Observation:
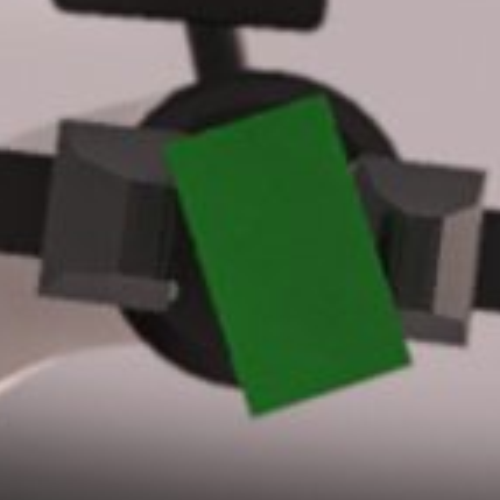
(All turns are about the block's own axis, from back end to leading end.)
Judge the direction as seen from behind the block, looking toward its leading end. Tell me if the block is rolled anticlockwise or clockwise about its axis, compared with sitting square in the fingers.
clockwise

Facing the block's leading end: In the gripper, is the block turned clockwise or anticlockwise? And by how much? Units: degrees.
anticlockwise, 25 degrees
